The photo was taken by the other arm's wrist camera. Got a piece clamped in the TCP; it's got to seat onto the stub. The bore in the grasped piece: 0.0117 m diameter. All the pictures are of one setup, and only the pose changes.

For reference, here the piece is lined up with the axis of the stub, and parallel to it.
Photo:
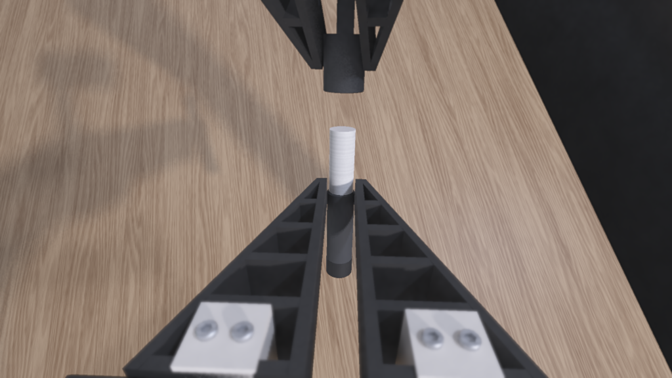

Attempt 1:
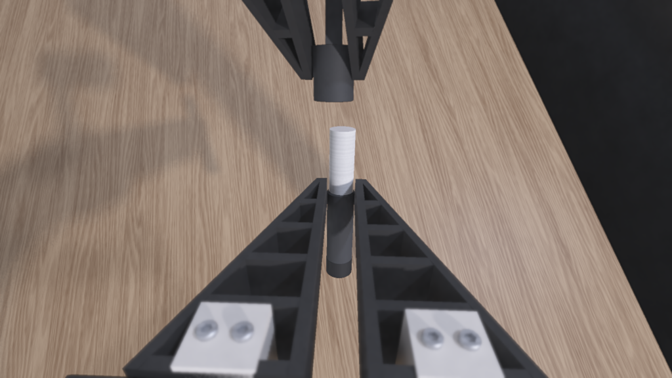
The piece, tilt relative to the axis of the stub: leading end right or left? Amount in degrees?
right, 1°
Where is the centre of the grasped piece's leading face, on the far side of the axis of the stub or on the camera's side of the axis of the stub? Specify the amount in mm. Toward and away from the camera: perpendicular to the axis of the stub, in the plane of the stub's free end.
far side, 0.9 mm
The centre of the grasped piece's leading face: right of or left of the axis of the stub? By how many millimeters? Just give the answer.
left, 4.1 mm

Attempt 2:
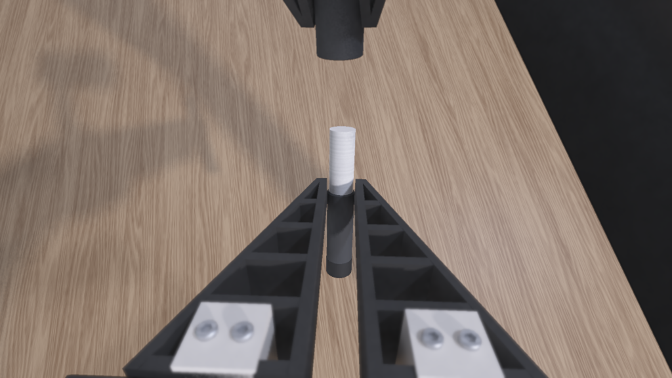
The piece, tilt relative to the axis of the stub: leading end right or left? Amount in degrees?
right, 1°
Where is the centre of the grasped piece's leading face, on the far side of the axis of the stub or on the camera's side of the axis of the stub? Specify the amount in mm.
camera's side, 13.2 mm
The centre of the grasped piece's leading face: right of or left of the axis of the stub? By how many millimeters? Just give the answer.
left, 1.8 mm

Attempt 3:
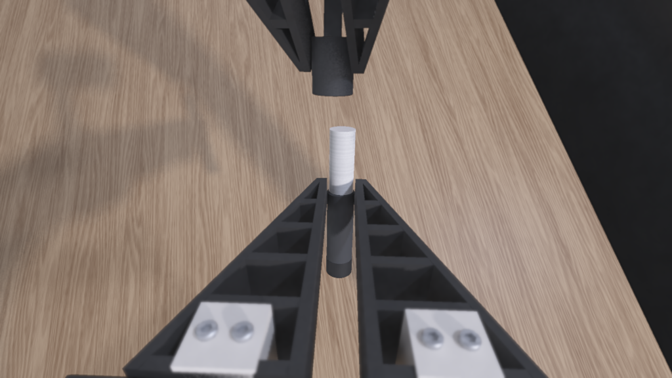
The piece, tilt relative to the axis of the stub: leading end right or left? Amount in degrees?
0°
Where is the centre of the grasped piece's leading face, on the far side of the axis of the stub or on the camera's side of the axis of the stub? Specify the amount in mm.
camera's side, 1.5 mm
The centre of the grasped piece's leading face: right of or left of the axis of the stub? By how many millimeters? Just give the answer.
left, 4.6 mm

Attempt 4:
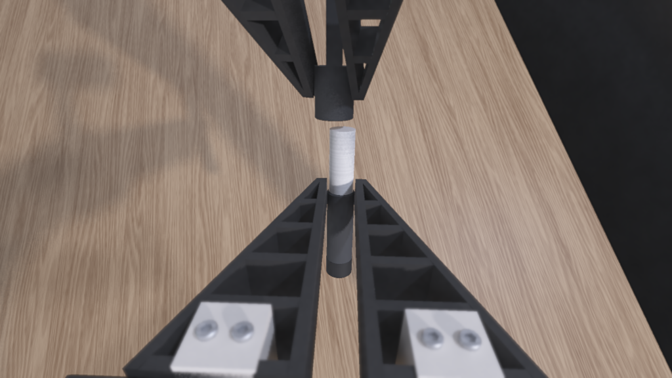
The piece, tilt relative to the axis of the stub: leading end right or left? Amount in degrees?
0°
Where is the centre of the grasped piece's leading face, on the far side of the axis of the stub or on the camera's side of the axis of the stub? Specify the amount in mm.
far side, 2.5 mm
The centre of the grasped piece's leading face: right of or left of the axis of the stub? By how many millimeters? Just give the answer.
left, 3.8 mm

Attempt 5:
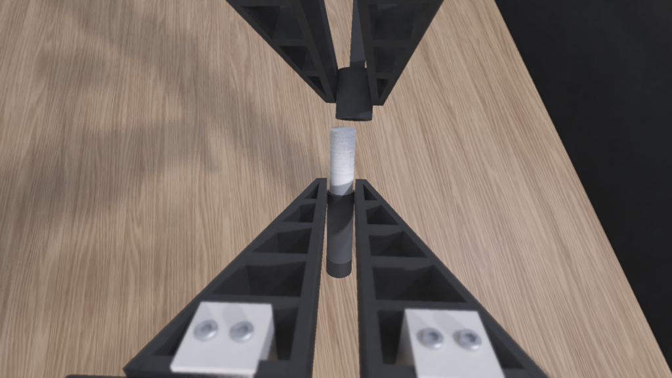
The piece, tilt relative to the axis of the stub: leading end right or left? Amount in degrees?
left, 1°
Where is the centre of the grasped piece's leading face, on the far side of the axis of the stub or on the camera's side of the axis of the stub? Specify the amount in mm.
far side, 9.6 mm
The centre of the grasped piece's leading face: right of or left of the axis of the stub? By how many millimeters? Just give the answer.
right, 4.8 mm

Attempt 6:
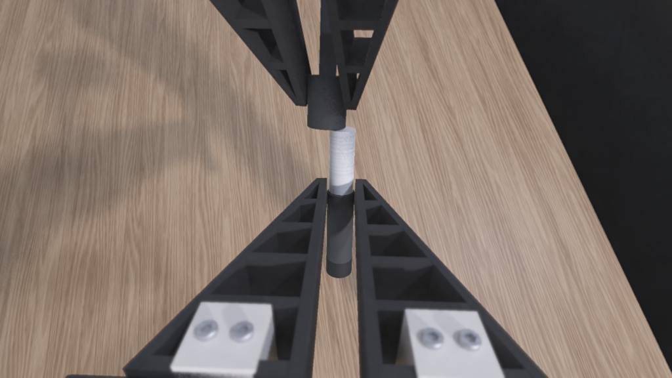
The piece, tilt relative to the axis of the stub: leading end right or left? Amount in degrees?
left, 1°
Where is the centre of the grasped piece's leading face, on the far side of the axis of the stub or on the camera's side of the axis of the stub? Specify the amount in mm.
far side, 1.6 mm
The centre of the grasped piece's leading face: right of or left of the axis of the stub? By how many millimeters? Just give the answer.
left, 7.1 mm

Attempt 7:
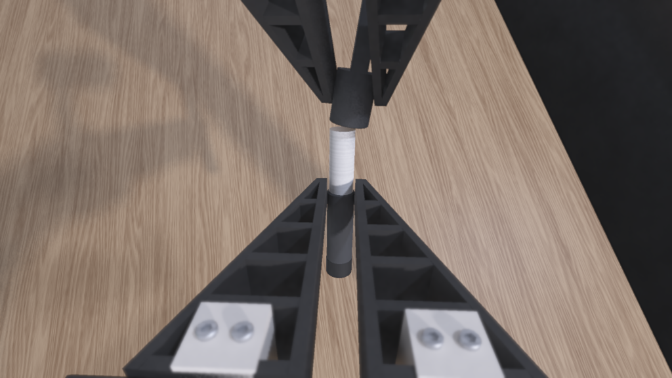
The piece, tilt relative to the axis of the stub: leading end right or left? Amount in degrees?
left, 8°
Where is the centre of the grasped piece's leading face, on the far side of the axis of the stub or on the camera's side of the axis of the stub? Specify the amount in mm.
camera's side, 1.5 mm
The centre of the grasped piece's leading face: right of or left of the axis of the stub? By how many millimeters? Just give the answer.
right, 2.6 mm
